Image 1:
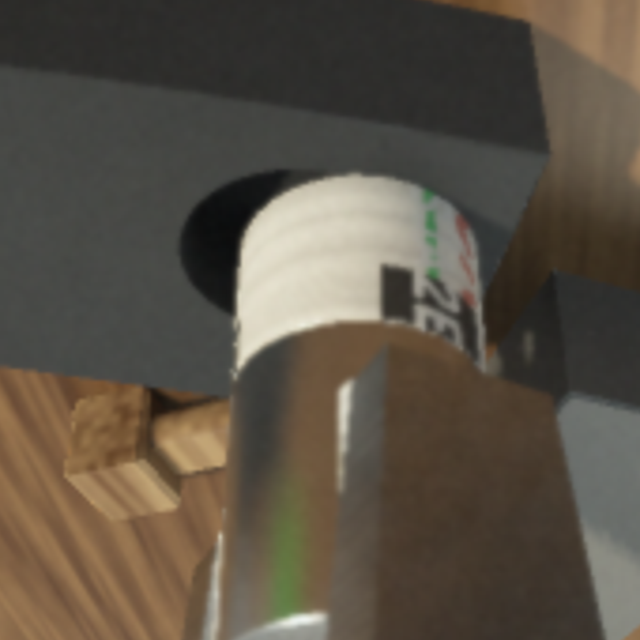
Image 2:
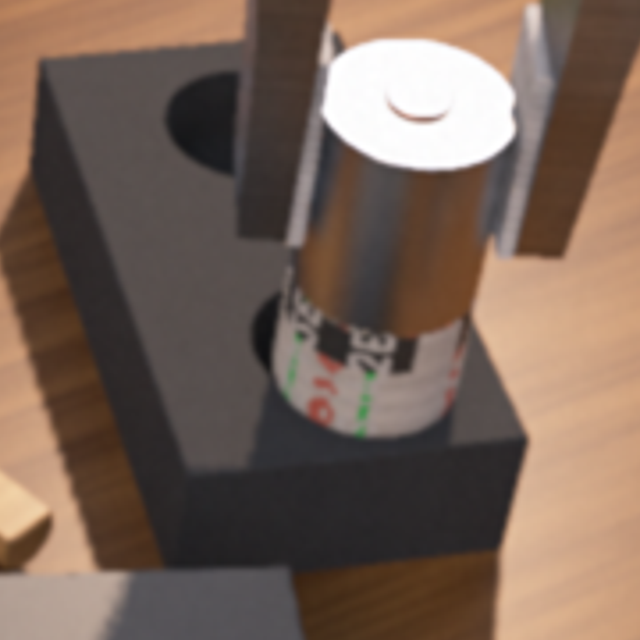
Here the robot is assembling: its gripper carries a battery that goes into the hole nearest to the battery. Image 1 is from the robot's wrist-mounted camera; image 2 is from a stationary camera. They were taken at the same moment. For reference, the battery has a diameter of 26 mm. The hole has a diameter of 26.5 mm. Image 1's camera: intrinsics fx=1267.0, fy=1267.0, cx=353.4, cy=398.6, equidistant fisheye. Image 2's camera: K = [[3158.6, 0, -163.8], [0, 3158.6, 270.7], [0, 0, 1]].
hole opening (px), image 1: x=298, y=255
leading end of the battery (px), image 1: x=359, y=257
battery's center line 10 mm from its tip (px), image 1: x=359, y=327
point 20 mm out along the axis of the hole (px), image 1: x=292, y=402
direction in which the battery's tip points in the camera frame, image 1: [0.00, -0.81, 0.58]
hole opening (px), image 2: x=342, y=342
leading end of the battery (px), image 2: x=364, y=372
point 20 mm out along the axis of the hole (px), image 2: x=361, y=239
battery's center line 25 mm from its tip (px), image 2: x=390, y=242
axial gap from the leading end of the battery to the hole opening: 0.1 mm
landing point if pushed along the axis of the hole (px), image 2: x=364, y=373
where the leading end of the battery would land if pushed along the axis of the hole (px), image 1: x=359, y=256

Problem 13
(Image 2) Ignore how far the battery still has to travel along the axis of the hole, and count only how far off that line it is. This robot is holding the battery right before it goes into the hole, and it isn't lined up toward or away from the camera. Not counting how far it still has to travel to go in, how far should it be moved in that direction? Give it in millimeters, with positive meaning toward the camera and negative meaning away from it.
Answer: -5.5 mm

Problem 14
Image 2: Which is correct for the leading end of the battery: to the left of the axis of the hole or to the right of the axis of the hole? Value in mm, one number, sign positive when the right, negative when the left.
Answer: 3.9

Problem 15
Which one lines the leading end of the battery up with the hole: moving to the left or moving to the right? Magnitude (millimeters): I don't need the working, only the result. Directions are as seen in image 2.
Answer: 3.9 mm left
